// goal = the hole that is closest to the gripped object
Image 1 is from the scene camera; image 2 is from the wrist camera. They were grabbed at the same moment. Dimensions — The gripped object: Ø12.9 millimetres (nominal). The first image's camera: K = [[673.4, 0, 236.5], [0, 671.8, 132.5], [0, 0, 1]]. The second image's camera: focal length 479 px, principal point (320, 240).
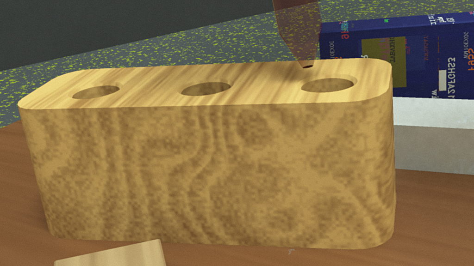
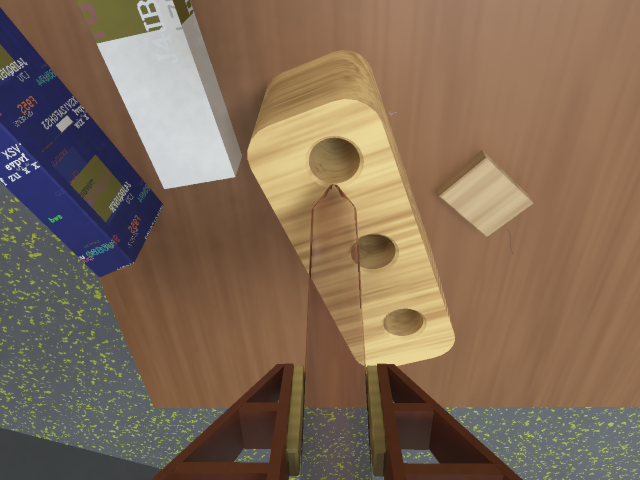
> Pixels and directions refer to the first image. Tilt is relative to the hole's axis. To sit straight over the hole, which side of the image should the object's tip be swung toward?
Left
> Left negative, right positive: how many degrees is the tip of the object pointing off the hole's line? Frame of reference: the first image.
6°
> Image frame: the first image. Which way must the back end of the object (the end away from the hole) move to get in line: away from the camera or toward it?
Toward it
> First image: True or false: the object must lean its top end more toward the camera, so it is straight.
True
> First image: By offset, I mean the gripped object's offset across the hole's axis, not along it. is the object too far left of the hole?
yes
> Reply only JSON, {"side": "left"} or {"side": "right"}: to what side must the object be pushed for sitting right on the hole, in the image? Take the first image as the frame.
{"side": "right"}
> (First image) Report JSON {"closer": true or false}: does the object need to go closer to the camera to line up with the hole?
{"closer": true}
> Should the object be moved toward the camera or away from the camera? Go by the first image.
toward the camera
